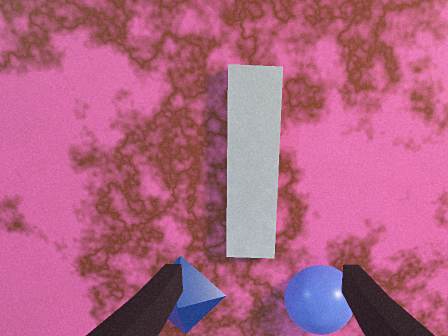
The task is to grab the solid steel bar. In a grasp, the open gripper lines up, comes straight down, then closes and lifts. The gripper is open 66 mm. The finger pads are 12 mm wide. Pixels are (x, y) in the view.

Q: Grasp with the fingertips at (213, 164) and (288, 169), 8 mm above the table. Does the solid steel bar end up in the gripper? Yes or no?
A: Yes
